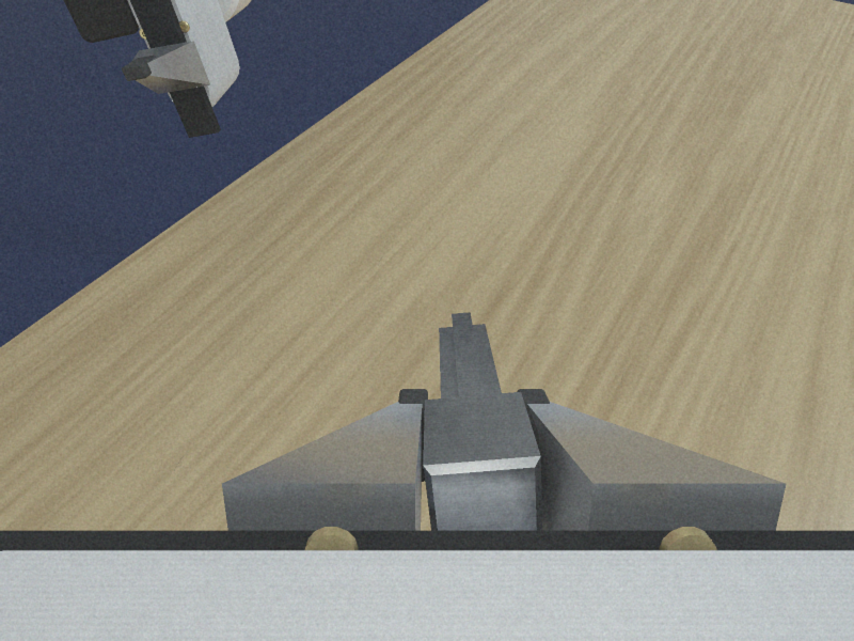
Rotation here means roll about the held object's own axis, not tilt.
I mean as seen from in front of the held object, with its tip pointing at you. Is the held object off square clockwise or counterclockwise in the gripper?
Clockwise

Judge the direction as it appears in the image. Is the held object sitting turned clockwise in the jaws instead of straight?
No

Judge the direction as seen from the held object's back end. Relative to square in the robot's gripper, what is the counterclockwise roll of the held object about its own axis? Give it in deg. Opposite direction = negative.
5.5

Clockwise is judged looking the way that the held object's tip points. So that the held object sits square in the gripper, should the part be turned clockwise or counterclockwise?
Clockwise
